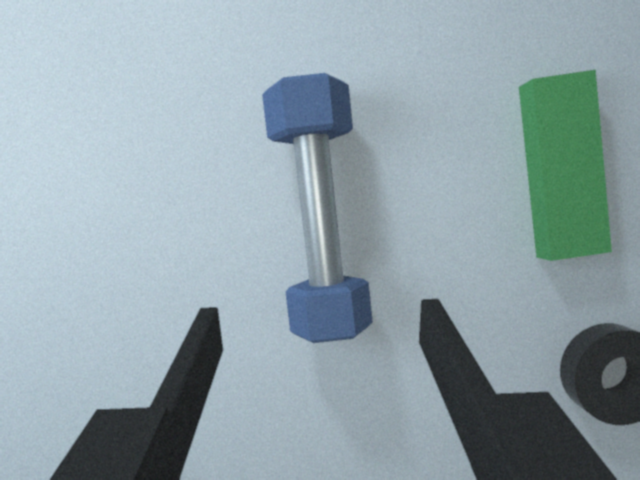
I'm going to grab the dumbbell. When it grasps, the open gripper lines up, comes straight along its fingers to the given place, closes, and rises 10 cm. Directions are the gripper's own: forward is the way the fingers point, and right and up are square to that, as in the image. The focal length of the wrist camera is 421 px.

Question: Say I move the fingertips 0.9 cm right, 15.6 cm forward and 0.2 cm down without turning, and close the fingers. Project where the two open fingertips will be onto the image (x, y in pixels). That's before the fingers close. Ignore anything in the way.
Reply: [278, 214] and [379, 210]

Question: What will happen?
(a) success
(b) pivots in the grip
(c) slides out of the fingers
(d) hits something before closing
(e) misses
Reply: a

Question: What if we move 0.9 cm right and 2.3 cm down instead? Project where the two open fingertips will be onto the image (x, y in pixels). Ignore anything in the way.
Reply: [250, 380] and [439, 372]

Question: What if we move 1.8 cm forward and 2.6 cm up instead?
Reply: [223, 246] and [411, 239]
